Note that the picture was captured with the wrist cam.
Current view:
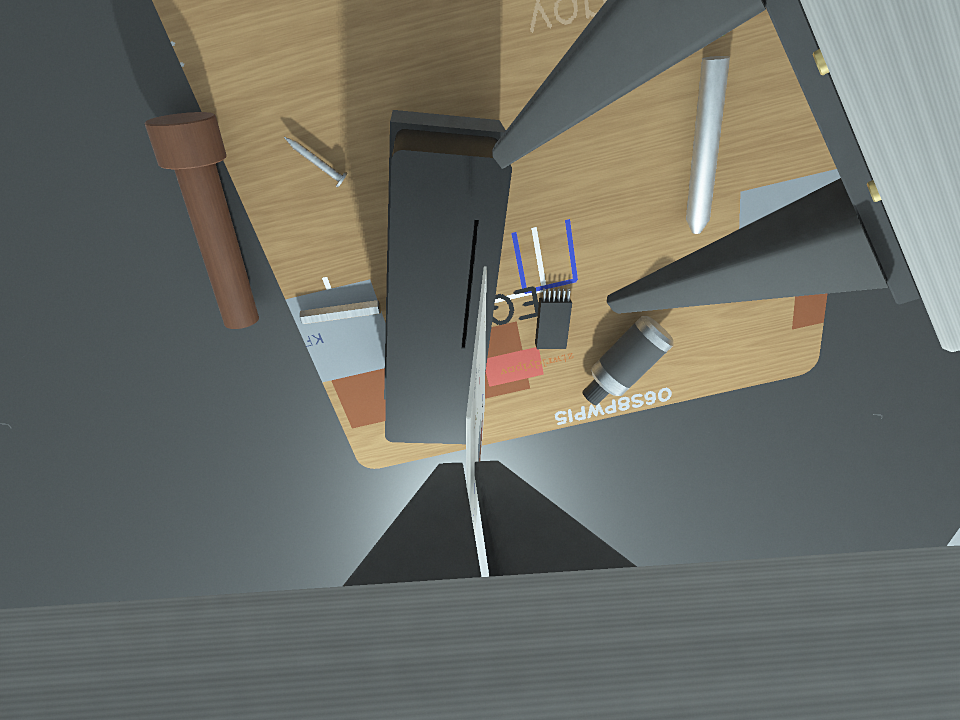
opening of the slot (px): (469, 288)
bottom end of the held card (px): (484, 339)
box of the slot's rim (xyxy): [462, 222, 478, 345]
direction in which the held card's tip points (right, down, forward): [0.05, -0.50, 0.86]
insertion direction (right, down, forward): [-0.08, -0.54, 0.84]
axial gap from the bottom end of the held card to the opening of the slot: 31.6 mm
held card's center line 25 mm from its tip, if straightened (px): (491, 379)
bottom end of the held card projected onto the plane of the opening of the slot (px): (477, 299)
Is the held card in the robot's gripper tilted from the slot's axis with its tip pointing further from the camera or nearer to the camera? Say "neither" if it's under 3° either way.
further
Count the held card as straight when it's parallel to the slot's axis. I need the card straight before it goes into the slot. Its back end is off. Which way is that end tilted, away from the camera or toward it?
Toward the camera.
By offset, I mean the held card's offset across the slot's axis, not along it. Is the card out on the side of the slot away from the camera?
Yes
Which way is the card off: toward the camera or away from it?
Away from the camera, 5.6 mm.
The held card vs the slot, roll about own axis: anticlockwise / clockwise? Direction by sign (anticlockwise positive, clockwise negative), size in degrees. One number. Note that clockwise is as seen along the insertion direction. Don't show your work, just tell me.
6
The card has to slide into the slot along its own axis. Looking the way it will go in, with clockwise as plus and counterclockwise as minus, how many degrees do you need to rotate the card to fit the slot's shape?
+6°
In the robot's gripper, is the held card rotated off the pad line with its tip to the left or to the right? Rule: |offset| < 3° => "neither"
right
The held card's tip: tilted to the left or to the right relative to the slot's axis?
right
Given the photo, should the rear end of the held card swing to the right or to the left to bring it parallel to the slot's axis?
right
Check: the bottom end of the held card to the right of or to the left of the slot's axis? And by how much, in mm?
right, 2.1 mm
